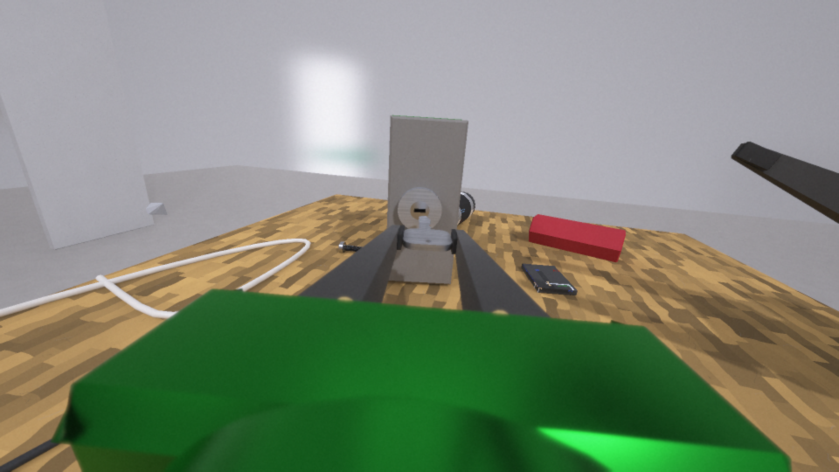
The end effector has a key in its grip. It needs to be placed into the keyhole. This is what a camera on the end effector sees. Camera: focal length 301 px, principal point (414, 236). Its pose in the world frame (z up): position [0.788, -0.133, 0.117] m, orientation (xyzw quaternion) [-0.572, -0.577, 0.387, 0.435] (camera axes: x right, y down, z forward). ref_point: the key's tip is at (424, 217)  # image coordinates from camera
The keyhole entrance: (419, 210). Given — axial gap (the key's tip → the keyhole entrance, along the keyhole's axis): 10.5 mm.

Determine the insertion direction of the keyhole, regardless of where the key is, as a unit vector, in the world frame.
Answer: [-1.00, 0.03, 0.00]
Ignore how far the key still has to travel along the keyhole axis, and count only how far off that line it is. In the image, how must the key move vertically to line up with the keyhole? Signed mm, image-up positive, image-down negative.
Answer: +2.2 mm
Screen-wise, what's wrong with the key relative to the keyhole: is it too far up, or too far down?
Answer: It's too far down on the screen.
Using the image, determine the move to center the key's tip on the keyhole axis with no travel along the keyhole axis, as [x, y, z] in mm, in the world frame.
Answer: [-0.1, -3.3, 2.0]
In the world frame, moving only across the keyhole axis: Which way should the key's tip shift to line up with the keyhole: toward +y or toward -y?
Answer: -y
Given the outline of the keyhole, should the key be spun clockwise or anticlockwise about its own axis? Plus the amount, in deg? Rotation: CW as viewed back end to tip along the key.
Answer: 0°
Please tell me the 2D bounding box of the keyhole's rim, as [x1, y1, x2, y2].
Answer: [413, 208, 425, 212]
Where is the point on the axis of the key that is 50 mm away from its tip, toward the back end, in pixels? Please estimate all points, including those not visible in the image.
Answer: (427, 242)
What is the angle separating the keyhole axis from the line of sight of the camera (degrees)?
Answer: 14°
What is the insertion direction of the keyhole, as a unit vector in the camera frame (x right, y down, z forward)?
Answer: [0.00, -0.32, 0.95]
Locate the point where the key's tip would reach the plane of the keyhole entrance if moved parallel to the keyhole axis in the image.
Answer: (424, 213)
